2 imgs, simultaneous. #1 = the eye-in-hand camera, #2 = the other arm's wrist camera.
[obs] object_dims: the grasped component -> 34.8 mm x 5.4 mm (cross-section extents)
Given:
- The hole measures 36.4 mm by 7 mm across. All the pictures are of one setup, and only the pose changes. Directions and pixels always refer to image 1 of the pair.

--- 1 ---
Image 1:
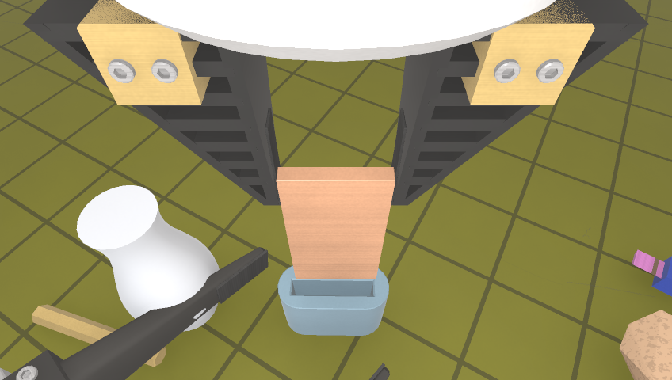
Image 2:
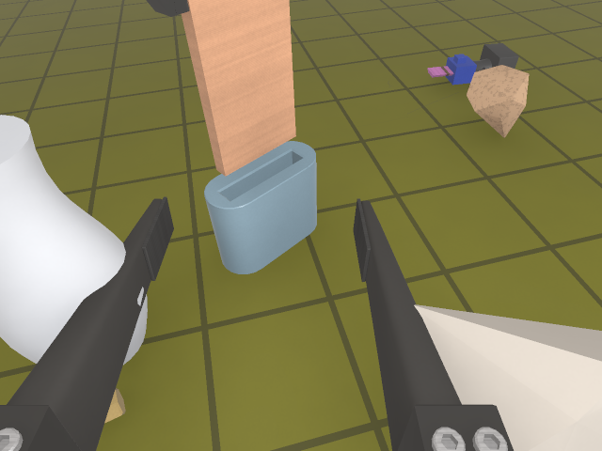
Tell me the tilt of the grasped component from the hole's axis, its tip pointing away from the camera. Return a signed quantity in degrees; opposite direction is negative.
0

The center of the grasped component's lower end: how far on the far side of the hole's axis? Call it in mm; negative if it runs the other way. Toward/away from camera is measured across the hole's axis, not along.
+4

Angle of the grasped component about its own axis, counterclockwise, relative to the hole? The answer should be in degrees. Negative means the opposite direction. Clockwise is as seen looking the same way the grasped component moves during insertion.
+1

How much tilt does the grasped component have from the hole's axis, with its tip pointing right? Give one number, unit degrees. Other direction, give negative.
0

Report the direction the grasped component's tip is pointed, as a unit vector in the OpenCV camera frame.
[0.00, 0.59, 0.81]

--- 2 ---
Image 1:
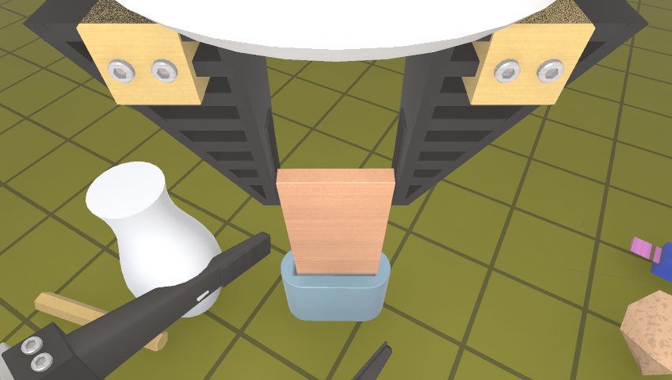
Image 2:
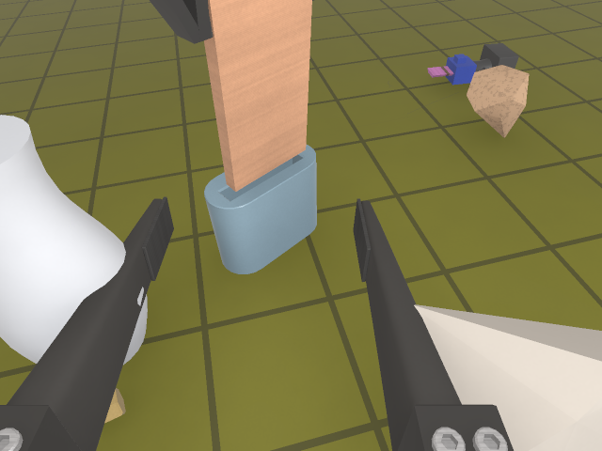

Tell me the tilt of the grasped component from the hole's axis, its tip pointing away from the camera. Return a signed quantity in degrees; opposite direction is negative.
+6

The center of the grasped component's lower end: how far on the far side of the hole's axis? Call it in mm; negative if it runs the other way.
-2

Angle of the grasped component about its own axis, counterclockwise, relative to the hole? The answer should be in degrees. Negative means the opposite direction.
0

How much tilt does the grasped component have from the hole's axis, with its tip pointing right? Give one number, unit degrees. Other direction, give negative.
+1

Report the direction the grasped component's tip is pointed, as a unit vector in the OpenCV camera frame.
[0.01, 0.55, 0.83]

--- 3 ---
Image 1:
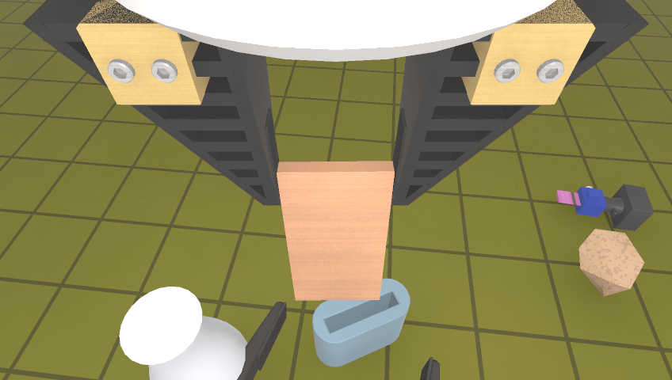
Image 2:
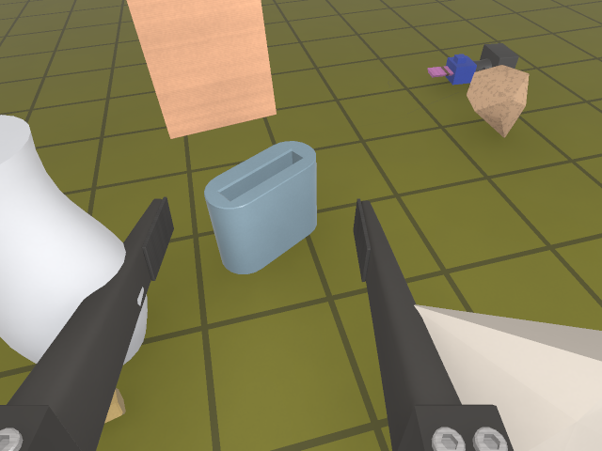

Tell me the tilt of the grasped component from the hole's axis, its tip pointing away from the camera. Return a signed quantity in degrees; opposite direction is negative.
-8

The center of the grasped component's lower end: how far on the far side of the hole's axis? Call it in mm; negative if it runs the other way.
-5

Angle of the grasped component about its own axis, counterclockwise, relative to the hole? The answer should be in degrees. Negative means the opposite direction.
-23

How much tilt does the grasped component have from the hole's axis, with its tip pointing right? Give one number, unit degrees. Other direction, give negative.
+1

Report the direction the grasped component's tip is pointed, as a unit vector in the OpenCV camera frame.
[0.01, 0.73, 0.68]

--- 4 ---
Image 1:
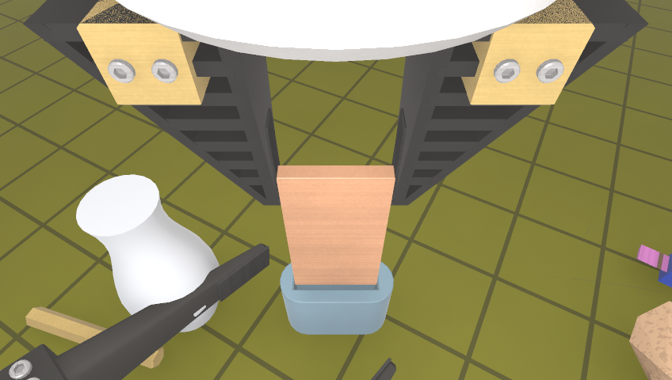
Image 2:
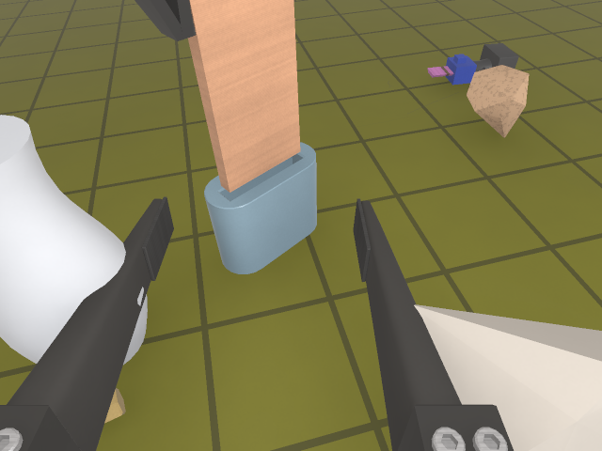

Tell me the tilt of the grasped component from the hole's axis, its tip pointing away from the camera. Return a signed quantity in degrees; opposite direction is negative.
0

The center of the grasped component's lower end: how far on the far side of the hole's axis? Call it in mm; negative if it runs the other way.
0

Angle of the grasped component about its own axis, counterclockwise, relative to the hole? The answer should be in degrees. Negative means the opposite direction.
0

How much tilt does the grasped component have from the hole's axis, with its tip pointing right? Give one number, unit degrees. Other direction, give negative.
0

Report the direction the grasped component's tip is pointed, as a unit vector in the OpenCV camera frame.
[0.00, 0.63, 0.78]
